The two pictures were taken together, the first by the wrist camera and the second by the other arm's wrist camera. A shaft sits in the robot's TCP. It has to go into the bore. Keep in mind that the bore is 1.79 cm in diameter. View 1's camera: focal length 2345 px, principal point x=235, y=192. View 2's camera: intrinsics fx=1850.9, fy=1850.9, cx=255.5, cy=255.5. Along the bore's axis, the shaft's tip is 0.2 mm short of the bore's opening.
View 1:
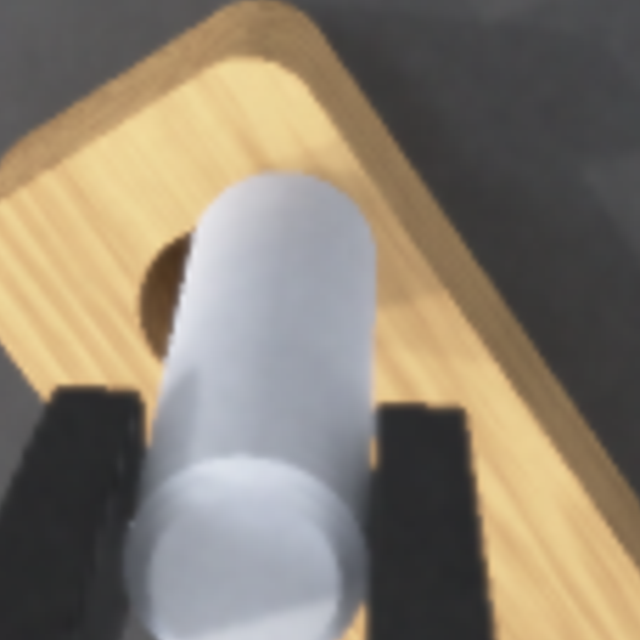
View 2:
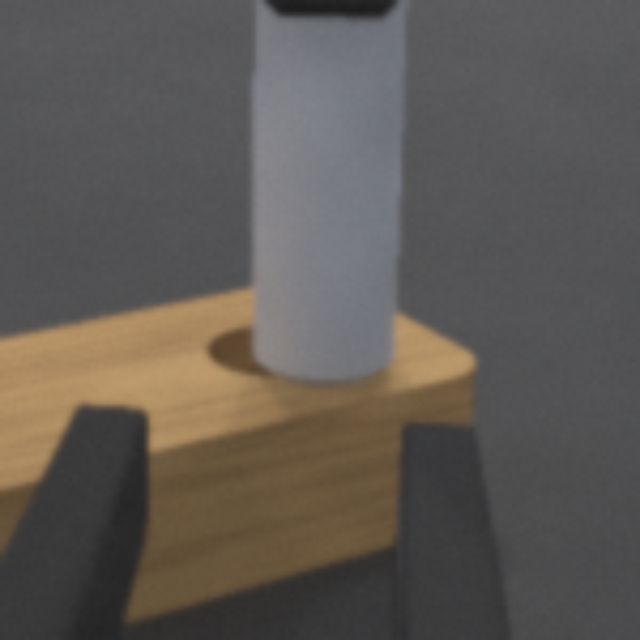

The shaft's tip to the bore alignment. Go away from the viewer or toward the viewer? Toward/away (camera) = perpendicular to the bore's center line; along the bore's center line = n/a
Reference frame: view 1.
Away
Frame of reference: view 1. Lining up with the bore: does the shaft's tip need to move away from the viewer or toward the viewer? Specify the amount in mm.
Away, 7 mm
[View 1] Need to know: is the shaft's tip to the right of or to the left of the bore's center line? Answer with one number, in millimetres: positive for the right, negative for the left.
4
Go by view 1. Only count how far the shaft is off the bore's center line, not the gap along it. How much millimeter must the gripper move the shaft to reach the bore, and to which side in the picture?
4 mm to the left
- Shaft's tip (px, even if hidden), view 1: x=284, y=251
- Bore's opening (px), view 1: x=229, y=309
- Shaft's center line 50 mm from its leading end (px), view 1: x=254, y=494
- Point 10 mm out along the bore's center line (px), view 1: x=221, y=351
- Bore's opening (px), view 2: x=275, y=349
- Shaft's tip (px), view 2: x=323, y=366
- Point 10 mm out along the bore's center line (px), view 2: x=276, y=276
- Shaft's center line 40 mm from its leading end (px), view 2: x=329, y=54
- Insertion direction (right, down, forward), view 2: [-0.01, 0.94, 0.33]
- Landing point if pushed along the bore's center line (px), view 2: x=323, y=367
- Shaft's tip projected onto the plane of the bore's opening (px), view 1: x=284, y=250
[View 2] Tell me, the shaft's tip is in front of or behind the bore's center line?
In front
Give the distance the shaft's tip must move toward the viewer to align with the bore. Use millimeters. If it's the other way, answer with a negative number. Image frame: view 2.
-6
